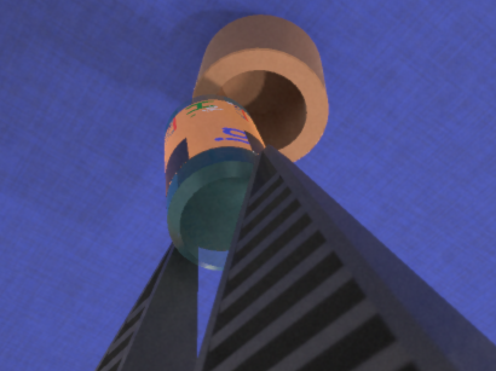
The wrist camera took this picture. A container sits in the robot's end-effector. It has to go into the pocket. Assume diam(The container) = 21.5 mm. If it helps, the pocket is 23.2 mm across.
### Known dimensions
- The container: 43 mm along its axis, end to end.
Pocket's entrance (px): (259, 113)
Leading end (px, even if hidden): (209, 135)
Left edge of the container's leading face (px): (172, 132)
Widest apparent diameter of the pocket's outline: 94 px
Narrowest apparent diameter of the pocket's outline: 83 px
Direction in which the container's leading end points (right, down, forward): [-0.17, -0.38, 0.91]
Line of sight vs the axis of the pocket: 28°
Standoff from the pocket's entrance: 6.1 mm
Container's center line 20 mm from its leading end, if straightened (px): (199, 184)
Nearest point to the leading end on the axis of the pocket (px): (258, 125)
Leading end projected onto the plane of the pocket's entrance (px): (212, 122)
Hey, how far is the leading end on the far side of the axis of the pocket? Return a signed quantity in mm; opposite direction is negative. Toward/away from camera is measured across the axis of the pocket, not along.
4.3
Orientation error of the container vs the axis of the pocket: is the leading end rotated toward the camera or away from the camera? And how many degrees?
11° away
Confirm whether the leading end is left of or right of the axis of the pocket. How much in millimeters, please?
11.3 mm left
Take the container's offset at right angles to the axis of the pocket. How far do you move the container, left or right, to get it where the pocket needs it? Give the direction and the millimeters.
11.3 mm right
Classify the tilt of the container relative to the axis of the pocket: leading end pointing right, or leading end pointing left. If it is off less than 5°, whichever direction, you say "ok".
Left
